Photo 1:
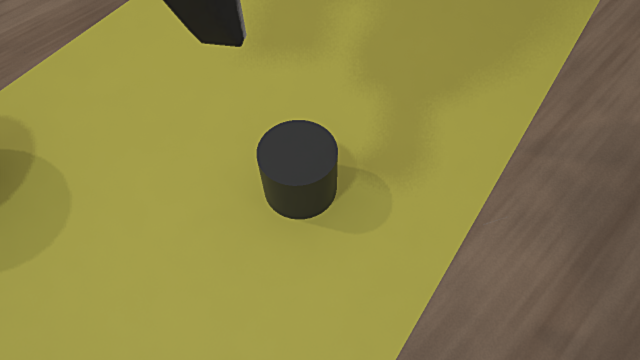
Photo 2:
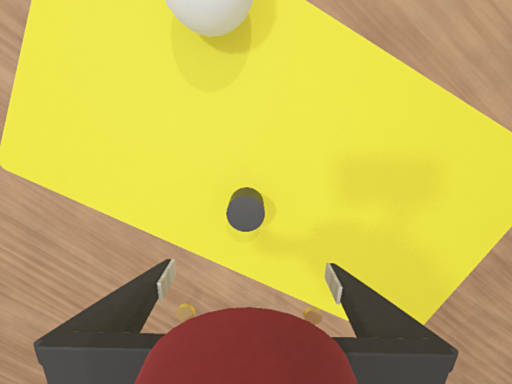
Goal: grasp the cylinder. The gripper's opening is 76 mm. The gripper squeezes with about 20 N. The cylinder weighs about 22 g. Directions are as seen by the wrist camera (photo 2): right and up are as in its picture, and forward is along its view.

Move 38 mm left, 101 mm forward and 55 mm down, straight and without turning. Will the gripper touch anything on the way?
No
